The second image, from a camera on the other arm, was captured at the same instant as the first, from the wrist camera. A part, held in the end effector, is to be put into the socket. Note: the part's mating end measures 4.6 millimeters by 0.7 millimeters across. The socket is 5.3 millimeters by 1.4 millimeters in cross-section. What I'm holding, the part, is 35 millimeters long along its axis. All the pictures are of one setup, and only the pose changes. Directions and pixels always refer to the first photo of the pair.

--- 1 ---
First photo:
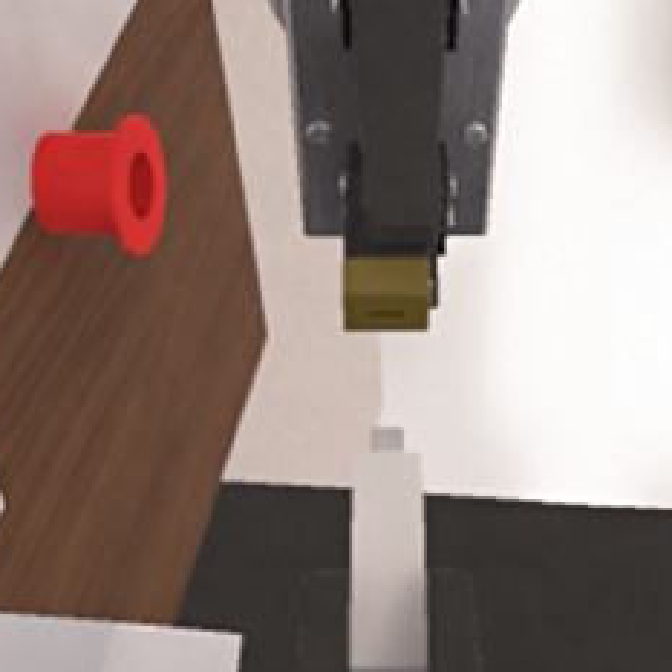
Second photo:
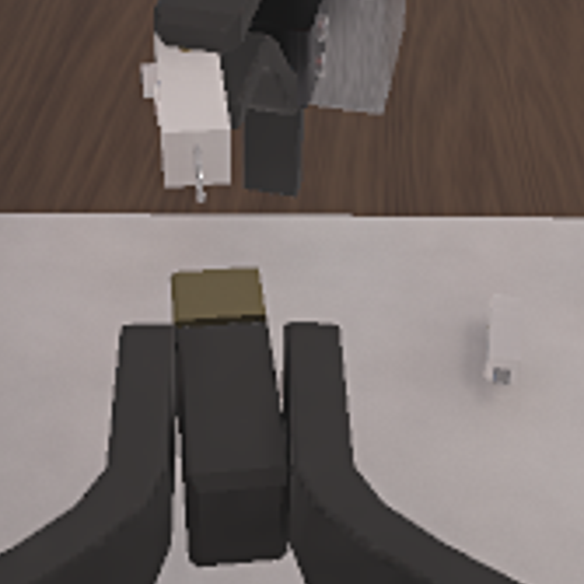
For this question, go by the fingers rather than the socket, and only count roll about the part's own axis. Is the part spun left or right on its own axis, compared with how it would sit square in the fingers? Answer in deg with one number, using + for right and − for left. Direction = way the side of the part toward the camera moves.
0
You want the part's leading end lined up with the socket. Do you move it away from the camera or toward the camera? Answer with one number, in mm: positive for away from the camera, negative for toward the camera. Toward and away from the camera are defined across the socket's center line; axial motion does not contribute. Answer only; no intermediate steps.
0.0
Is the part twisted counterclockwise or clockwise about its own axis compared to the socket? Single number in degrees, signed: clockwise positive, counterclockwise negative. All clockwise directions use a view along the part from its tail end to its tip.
0
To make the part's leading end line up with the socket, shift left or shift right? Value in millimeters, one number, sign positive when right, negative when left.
0.0

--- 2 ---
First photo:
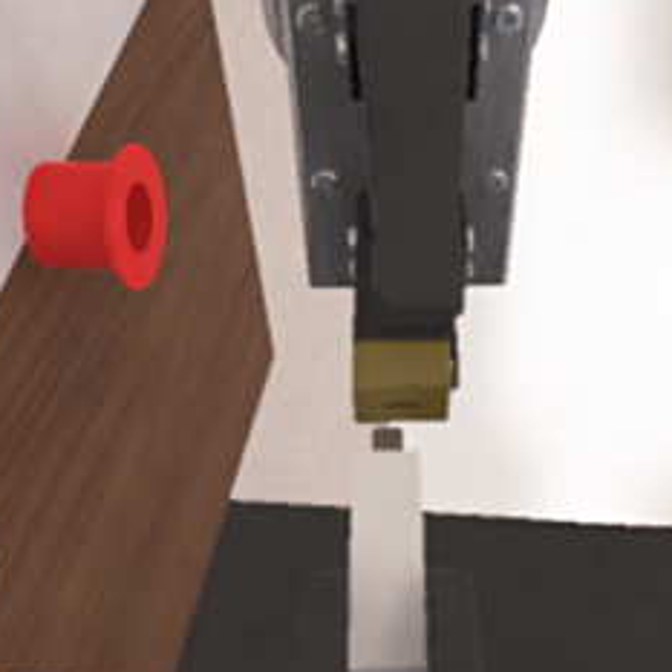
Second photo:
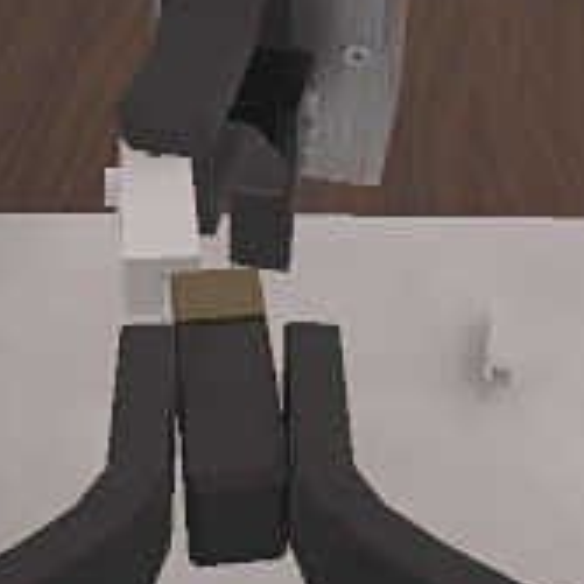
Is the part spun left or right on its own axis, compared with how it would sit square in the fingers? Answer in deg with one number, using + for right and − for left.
-2
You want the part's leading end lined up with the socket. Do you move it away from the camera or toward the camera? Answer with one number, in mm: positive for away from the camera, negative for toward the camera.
-5.4
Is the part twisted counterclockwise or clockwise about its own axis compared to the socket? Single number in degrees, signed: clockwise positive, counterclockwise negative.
-1
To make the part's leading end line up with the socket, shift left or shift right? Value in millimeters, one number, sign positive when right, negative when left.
2.0

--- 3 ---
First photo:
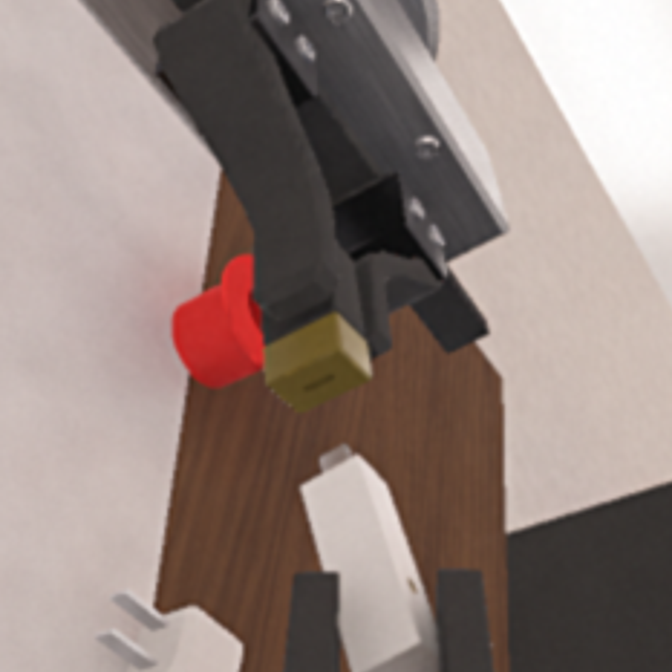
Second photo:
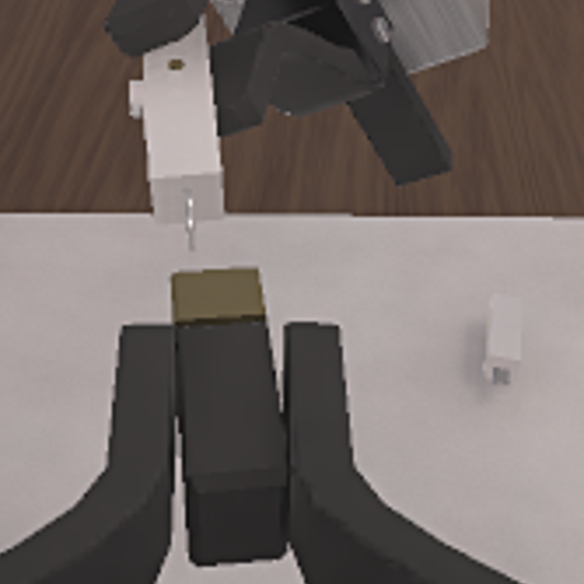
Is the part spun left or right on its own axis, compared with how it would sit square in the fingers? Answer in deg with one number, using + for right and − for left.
-27
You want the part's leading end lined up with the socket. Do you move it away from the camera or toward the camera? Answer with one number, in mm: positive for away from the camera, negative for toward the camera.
-1.6
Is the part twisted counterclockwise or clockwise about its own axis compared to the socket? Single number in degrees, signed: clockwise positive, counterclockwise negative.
3
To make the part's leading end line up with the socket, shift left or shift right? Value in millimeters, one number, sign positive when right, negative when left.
-0.9

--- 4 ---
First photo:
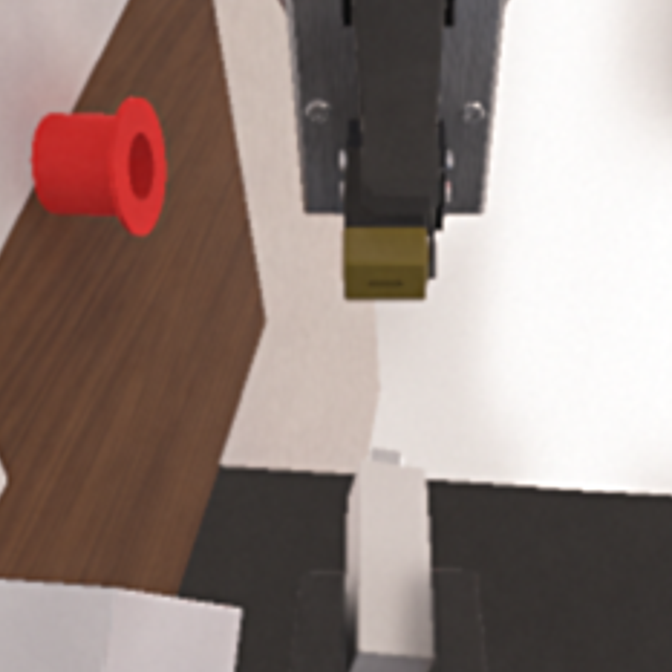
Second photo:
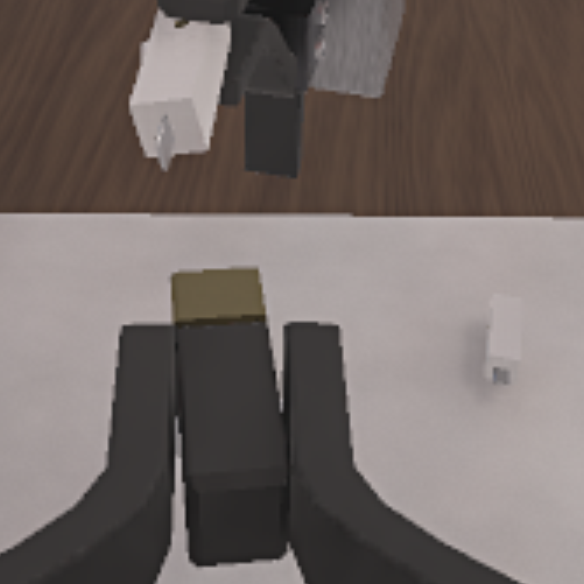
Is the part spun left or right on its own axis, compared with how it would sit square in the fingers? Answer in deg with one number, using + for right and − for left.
13
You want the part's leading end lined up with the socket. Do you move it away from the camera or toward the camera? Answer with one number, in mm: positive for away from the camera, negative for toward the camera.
-4.6
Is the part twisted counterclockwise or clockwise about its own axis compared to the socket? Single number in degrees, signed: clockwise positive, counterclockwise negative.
13
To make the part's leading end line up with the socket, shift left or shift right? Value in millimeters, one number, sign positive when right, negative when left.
0.1

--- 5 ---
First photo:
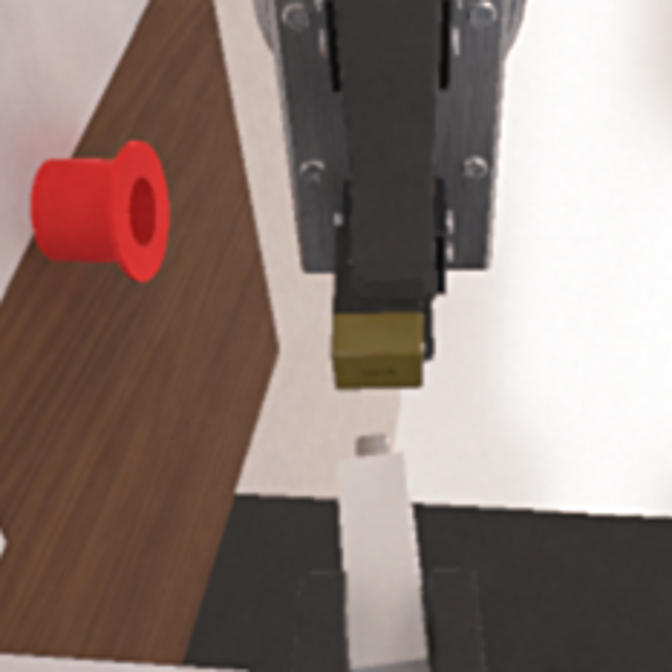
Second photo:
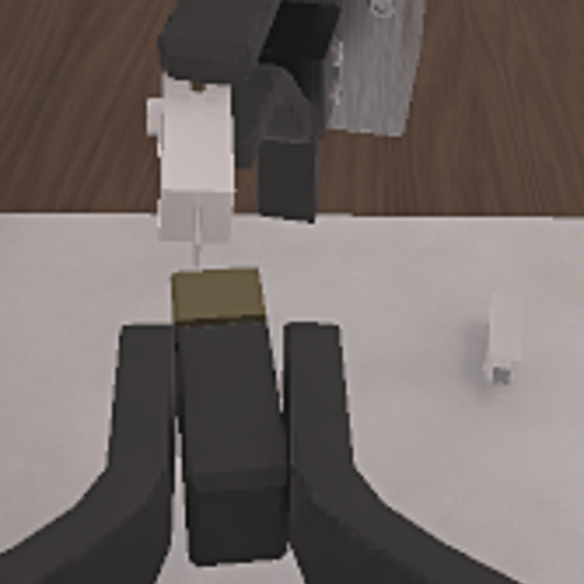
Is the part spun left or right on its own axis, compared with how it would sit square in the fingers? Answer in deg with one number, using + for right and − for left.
-6
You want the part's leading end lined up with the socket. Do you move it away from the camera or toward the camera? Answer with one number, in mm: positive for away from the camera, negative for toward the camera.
-1.3
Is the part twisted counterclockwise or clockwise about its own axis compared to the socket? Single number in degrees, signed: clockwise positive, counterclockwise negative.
-5
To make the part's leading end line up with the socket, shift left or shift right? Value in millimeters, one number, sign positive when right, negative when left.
1.0

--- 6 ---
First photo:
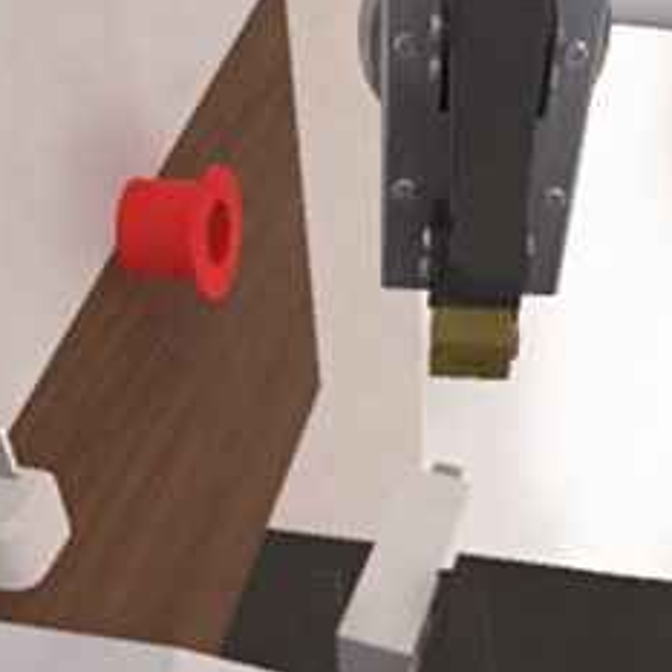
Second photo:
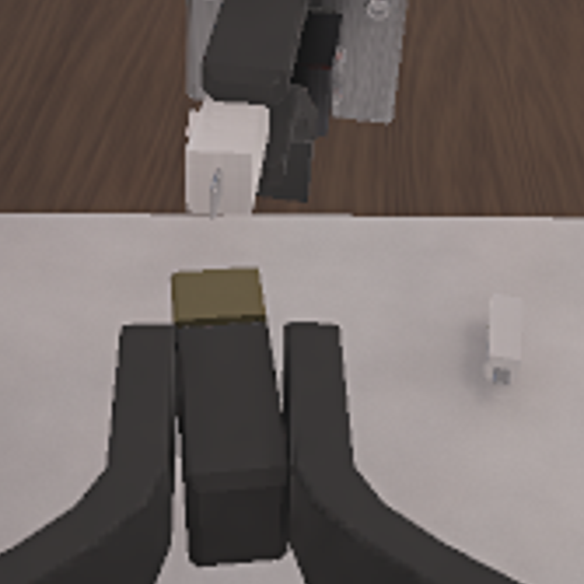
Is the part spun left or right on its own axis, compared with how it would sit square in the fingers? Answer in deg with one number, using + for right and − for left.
3
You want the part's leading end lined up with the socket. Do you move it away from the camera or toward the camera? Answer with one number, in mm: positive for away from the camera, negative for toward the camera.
1.5
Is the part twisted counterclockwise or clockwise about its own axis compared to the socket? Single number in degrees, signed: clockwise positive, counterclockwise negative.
0
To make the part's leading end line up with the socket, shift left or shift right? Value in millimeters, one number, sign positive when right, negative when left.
2.8
